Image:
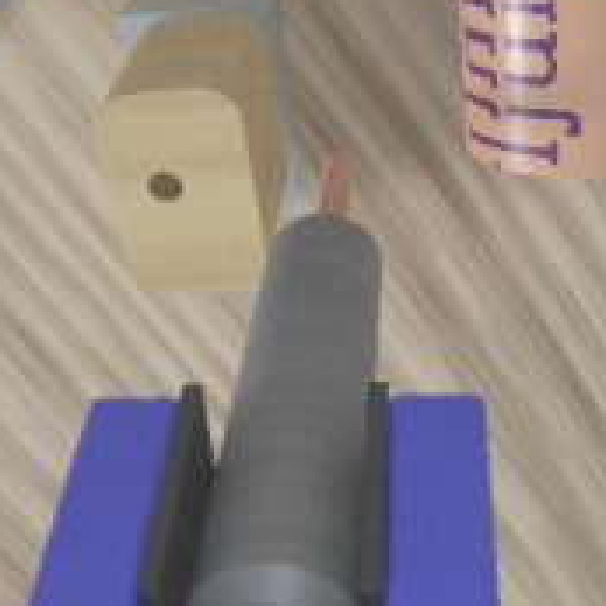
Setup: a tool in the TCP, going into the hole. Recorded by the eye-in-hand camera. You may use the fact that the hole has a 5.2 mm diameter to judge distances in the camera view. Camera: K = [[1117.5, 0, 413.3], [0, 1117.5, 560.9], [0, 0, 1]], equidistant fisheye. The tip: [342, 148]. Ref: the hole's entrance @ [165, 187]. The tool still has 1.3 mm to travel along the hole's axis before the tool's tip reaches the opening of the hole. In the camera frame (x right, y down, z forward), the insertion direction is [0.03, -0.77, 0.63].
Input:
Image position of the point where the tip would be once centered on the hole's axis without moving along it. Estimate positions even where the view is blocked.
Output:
[163, 191]

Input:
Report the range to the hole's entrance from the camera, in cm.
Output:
16.7 cm

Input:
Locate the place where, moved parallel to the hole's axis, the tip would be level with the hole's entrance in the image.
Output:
[343, 143]

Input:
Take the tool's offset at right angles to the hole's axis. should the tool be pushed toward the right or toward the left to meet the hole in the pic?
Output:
toward the left

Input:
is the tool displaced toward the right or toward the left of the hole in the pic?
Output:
toward the right

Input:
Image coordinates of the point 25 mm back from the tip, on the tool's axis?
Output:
[331, 220]

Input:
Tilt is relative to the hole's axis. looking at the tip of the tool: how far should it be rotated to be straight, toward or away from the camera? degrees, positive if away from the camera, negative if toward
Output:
-9°

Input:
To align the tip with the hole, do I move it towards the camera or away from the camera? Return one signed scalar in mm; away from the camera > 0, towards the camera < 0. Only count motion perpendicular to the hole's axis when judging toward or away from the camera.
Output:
+14.8

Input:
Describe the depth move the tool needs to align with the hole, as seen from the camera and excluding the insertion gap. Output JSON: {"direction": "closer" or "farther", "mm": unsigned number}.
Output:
{"direction": "farther", "mm": 14.8}
